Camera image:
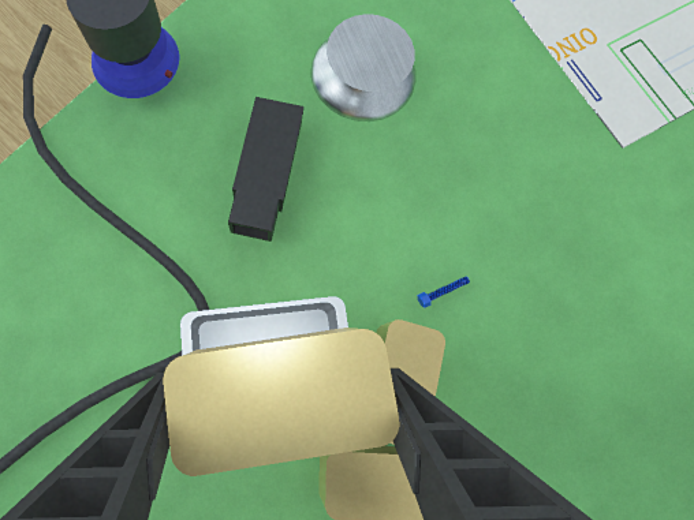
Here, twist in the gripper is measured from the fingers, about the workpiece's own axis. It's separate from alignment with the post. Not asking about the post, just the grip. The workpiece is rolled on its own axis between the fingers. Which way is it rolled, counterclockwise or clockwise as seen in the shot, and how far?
Counterclockwise, 7.2°
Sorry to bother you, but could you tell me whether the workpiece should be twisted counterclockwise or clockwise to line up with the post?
Clockwise
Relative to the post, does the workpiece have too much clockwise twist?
No.
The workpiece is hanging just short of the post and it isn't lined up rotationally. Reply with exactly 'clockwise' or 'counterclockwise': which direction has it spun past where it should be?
counterclockwise
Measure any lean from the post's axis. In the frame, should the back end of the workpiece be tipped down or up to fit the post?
up
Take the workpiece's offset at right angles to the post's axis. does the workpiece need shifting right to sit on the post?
no
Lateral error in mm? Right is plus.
3.2 mm
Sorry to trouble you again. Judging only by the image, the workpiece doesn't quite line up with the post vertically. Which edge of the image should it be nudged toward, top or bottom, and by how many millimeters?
Top, 11.5 mm
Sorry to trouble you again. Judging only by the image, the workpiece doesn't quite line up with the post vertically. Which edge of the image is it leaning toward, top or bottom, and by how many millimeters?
Bottom, 11.5 mm
